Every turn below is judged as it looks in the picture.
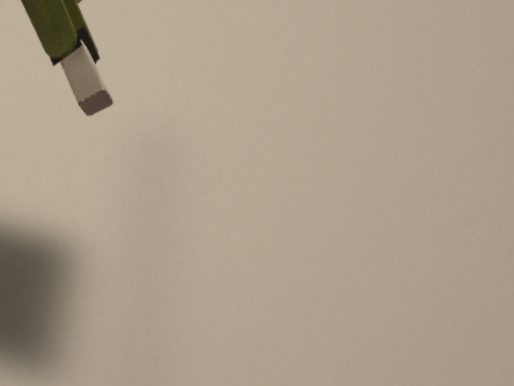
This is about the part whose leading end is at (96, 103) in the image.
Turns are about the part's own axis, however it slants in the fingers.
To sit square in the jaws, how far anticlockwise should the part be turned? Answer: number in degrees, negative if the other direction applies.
13
